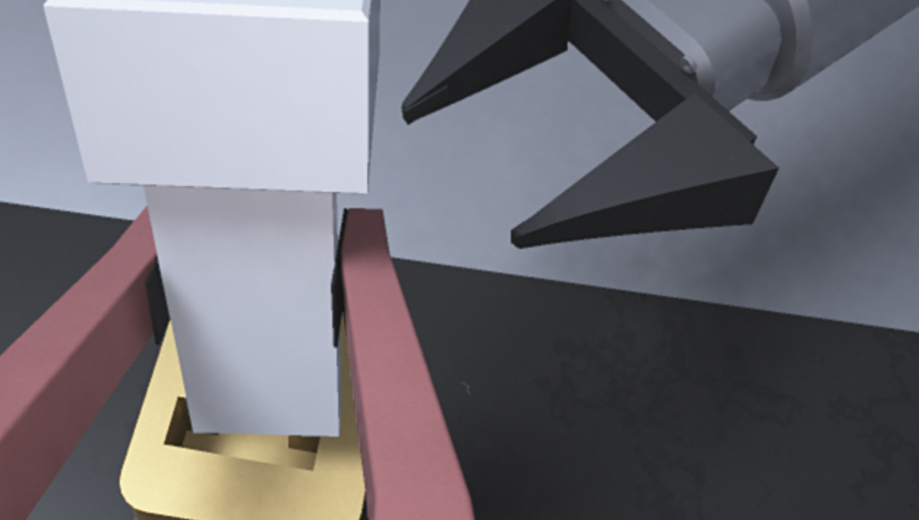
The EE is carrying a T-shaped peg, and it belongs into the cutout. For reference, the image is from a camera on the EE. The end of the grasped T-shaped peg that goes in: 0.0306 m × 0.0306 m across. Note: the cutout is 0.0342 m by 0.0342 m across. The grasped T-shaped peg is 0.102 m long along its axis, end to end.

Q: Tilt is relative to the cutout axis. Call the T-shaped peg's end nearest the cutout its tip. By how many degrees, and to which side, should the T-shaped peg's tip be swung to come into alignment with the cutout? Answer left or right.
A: 3 degrees, left

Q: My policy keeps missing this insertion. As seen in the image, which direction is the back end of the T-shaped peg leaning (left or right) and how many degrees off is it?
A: Left, 3 degrees

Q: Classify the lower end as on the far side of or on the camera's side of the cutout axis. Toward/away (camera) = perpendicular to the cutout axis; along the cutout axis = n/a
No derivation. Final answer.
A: camera's side

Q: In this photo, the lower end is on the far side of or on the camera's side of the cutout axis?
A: camera's side

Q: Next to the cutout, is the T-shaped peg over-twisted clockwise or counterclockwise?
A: counterclockwise

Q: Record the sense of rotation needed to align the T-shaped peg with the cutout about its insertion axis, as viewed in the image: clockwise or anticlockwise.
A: clockwise

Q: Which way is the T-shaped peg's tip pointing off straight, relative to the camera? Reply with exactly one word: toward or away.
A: toward

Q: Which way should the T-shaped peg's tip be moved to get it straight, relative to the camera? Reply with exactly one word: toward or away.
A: away
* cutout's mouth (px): (256, 387)
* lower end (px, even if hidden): (276, 380)
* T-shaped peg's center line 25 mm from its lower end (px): (268, 302)
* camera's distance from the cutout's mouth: 21.8 cm
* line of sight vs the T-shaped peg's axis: 40°
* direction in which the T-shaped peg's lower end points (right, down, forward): [-0.06, 0.76, 0.65]
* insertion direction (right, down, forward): [-0.16, 0.50, 0.85]
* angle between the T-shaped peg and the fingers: 80°
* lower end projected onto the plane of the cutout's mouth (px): (276, 397)
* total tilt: 20°
